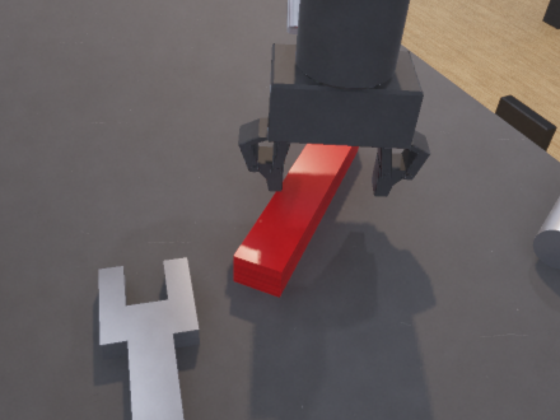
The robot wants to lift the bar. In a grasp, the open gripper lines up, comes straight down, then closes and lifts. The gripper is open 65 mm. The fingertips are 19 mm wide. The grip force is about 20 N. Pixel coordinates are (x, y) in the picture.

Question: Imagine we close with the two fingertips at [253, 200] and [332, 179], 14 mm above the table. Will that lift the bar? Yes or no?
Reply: No
